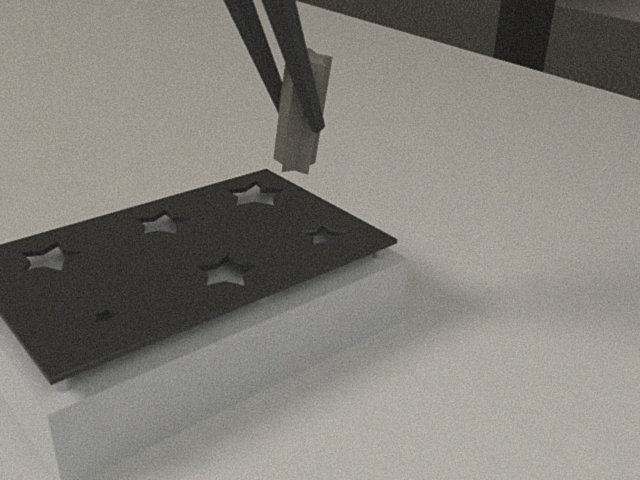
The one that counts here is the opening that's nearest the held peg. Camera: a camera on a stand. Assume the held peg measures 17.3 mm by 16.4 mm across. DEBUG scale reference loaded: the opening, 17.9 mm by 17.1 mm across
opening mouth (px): (324, 234)
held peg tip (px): (294, 164)
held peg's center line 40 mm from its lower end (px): (307, 70)
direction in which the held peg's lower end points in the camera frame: [-0.14, 0.80, 0.58]
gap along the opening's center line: 38 mm
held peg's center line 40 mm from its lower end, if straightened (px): (295, 65)
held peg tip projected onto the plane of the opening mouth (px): (293, 247)
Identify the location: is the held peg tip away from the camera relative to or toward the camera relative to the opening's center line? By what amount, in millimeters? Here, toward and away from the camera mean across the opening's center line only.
toward, 12 mm
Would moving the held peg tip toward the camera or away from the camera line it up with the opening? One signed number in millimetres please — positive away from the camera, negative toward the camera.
12
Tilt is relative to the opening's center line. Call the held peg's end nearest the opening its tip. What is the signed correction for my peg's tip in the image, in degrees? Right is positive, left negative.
7°
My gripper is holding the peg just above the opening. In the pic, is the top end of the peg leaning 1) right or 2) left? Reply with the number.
1
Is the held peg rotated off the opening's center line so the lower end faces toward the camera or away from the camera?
away
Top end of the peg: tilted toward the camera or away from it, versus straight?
Toward
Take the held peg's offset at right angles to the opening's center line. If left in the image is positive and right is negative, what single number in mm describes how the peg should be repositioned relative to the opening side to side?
-13 mm
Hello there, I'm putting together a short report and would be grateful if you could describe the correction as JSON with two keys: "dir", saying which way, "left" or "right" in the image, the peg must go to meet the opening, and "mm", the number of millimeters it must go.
{"dir": "right", "mm": 13}
